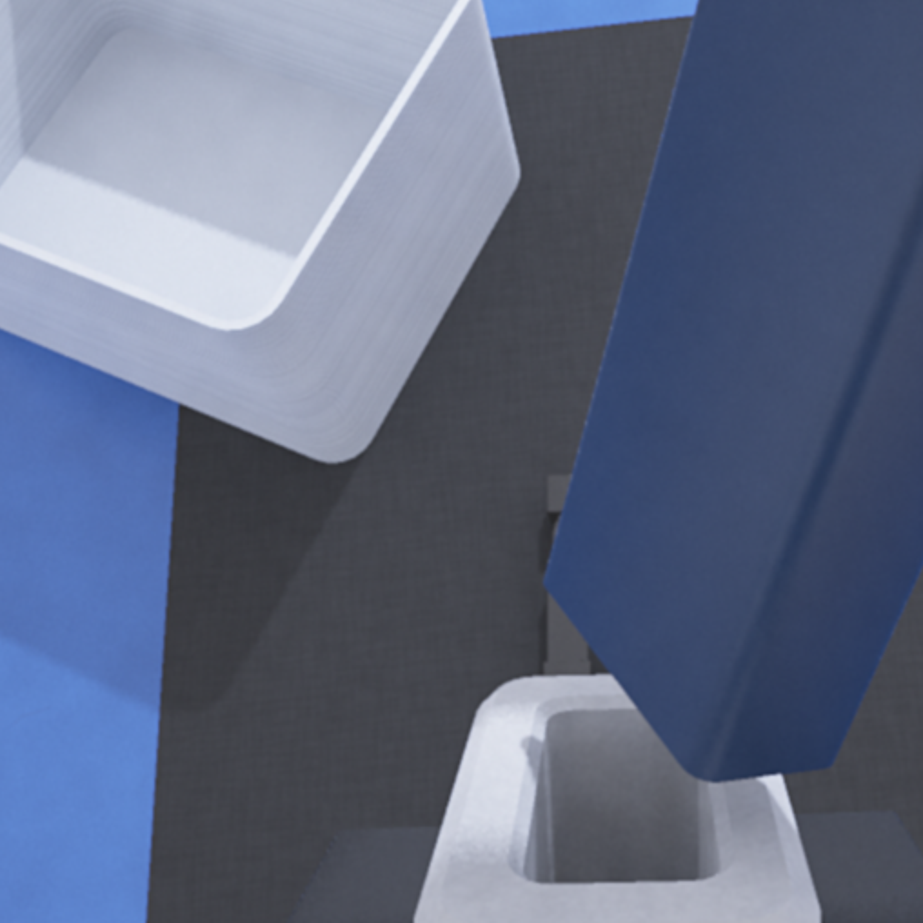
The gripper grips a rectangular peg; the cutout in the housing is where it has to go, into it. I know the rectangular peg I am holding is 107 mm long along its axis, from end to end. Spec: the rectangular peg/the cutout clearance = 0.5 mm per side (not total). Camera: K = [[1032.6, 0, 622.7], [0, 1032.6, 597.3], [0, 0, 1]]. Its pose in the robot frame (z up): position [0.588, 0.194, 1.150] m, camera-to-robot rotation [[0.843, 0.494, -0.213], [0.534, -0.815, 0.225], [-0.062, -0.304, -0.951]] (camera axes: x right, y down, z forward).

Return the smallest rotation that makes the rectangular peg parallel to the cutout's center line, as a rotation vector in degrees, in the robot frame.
[-1, -13, 14]

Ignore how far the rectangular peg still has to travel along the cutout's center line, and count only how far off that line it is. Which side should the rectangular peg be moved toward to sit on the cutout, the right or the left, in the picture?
left

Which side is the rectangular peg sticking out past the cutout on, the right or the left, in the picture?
right

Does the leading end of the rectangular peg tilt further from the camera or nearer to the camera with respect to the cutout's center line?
Further

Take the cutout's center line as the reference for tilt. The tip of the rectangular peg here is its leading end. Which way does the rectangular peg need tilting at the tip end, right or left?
Right

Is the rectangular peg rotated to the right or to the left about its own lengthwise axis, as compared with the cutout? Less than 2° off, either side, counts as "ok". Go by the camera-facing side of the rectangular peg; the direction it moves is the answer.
Right

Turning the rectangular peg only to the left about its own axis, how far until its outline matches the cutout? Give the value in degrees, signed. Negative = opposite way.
29

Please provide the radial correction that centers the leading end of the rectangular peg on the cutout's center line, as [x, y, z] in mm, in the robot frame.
[-3.8, -2.5, 0.2]

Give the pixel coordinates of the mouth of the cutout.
(621, 772)

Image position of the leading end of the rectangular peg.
(678, 663)

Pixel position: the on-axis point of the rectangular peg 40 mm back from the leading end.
(871, 107)

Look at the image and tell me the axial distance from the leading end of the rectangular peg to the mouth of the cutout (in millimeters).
9 mm

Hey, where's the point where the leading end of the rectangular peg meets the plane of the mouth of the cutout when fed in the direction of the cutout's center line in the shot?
(679, 771)

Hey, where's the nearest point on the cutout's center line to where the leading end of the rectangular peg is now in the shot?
(618, 664)
